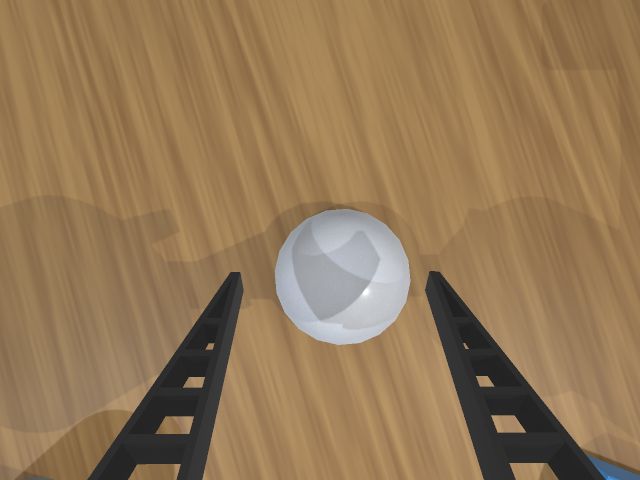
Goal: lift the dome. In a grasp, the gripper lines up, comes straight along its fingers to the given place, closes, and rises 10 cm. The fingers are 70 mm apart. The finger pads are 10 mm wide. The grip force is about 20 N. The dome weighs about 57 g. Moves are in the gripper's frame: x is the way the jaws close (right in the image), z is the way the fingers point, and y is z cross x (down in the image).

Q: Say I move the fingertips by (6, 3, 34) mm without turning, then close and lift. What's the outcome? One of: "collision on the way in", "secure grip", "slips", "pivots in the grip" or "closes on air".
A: slips

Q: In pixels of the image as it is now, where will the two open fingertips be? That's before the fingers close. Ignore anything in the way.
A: (267, 233) and (420, 232)

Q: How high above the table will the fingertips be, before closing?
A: 30 mm

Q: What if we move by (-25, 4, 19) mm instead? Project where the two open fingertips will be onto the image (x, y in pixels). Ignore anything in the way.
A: (192, 256) and (356, 256)

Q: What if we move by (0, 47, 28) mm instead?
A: (262, 309) and (398, 308)

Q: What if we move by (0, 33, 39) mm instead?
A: (262, 276) and (398, 275)

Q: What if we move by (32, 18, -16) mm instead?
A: (327, 346) and (514, 346)
